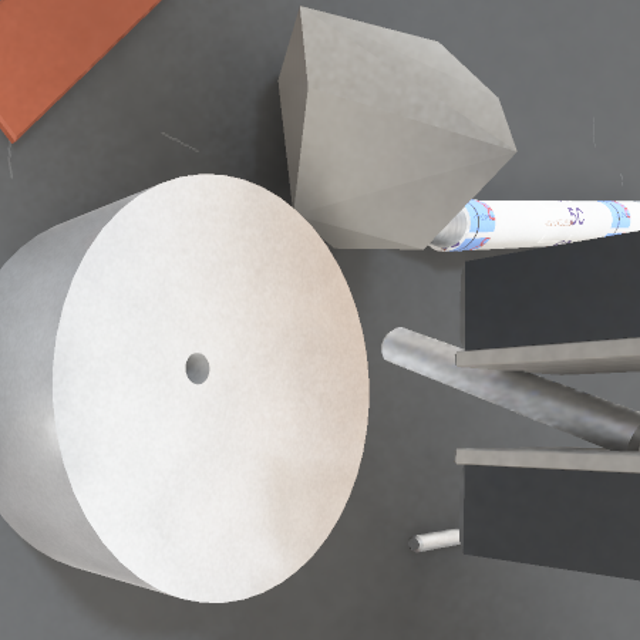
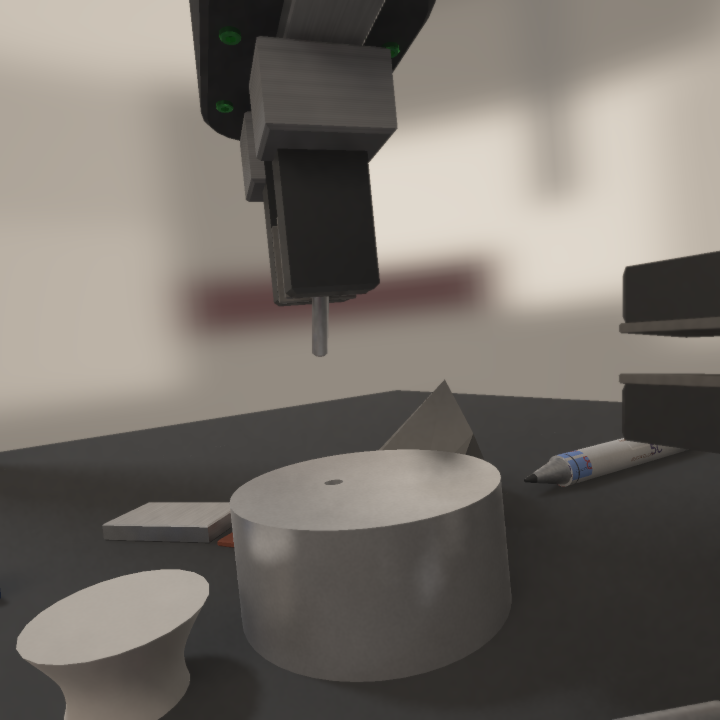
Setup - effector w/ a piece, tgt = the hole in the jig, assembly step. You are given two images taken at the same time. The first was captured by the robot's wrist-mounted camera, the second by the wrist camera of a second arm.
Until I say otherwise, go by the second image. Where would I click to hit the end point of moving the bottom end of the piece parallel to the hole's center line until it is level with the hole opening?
(332, 481)
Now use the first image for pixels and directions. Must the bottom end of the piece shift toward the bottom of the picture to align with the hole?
Yes
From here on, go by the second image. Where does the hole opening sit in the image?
(333, 482)
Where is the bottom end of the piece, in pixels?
(319, 354)
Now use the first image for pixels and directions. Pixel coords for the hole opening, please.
(197, 368)
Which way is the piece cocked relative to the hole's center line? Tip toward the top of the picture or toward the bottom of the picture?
Up
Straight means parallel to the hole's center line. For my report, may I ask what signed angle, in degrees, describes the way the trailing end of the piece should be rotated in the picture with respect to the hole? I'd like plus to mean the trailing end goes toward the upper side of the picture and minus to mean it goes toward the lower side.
+23°
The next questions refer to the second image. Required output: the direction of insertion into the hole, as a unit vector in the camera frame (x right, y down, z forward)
[0.10, 0.99, 0.03]
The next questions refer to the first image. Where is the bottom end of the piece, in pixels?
(390, 342)
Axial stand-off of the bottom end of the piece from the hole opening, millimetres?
39 mm
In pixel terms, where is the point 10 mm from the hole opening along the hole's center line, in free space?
(238, 365)
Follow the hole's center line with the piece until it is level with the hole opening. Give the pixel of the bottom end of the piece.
(197, 360)
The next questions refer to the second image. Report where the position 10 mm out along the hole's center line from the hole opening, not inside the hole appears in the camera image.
(330, 449)
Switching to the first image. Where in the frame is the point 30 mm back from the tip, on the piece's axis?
(620, 429)
